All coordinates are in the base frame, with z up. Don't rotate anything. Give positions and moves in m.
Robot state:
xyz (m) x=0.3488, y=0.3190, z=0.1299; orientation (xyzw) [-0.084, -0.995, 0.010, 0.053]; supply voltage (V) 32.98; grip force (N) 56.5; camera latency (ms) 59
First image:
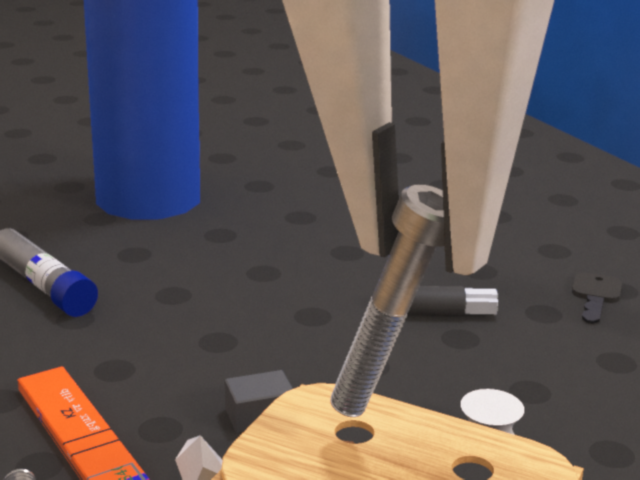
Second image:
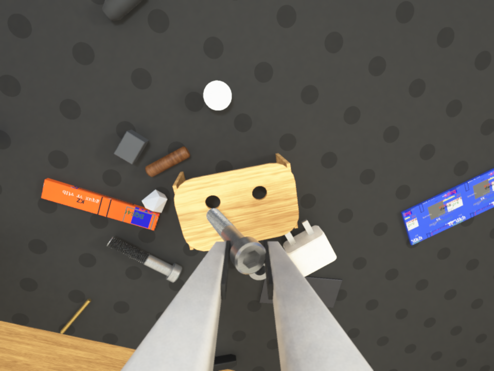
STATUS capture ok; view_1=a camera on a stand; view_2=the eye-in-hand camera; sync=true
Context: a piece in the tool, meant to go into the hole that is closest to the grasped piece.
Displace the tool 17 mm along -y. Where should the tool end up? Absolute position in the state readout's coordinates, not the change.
x=0.3488, y=0.3020, z=0.1299

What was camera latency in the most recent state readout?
59 ms
